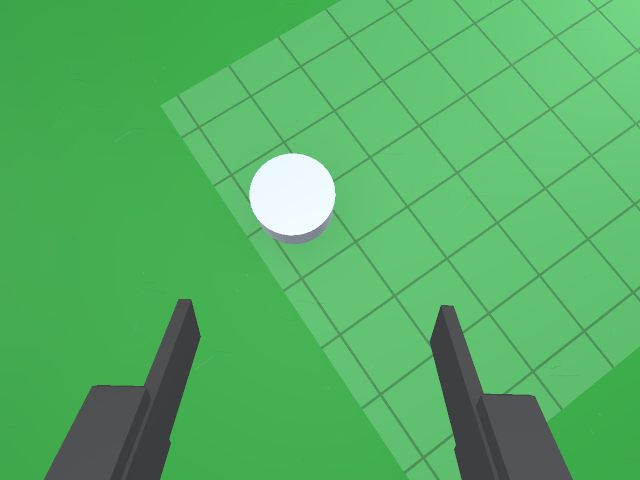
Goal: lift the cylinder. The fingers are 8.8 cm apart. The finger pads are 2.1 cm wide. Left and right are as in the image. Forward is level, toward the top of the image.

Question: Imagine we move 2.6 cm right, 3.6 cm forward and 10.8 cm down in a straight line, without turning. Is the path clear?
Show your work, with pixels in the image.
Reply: Path of the gripper's tip: (315, 319) to (356, 265)
Height above the table: 9.2 cm to -1.6 cm
After 9.2 cm, a finger hits the table at (270, 284).
Answer: No.
